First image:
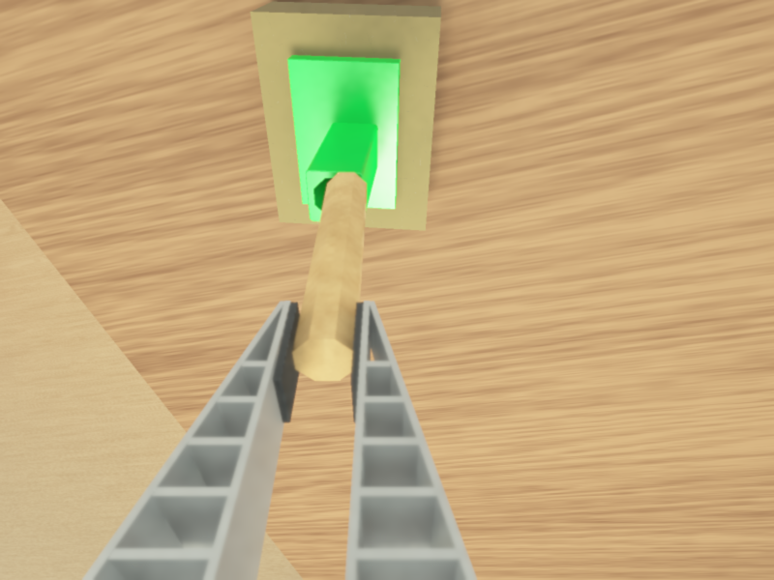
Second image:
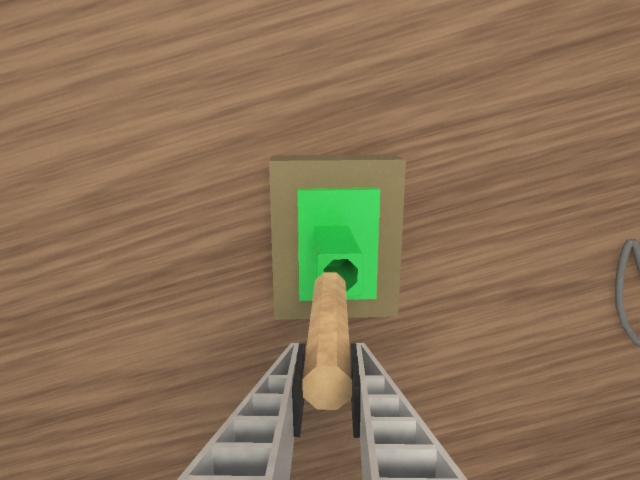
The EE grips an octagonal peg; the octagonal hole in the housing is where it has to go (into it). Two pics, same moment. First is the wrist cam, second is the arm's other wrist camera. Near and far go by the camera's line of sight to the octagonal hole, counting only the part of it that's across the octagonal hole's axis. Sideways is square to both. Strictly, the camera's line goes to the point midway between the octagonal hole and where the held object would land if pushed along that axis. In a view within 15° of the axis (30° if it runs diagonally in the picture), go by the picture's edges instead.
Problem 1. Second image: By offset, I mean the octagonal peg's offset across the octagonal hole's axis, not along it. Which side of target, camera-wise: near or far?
Far.
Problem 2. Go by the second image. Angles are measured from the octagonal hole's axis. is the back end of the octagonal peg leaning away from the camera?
no
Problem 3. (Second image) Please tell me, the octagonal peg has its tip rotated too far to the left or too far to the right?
Too far to the right.
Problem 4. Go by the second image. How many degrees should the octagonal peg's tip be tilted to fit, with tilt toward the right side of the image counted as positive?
-5°
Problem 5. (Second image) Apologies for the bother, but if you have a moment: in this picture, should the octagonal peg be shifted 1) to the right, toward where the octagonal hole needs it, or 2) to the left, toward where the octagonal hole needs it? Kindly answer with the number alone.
1
